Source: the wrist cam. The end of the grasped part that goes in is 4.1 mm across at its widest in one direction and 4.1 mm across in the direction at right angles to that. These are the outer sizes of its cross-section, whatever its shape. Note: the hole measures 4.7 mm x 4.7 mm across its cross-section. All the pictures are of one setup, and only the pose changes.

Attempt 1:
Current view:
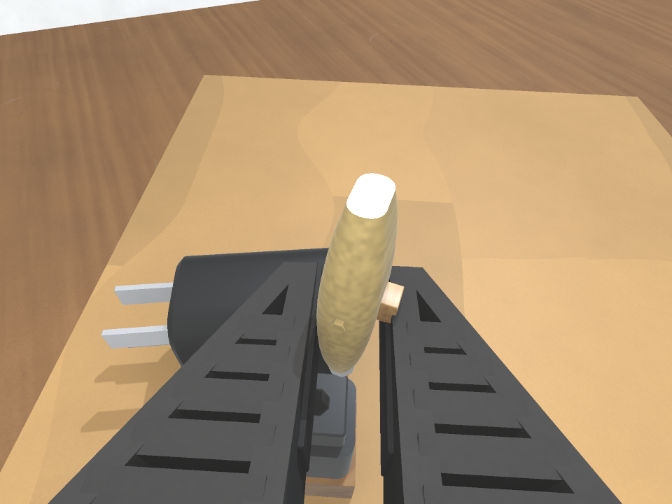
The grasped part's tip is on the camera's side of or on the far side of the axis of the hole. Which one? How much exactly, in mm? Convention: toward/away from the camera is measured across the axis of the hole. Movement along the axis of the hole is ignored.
0 mm

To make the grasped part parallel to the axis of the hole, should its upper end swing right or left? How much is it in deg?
2° left
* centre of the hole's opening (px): x=315, y=401
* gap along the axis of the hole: 16 mm

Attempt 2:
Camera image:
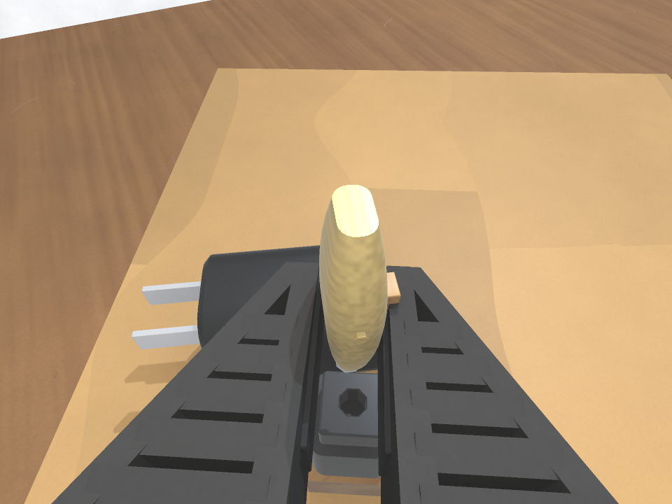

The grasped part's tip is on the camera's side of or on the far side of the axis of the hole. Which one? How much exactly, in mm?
2 mm to the far side

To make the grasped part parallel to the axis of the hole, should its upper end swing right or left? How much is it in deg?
0°
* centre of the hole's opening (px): x=352, y=402
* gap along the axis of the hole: 13 mm
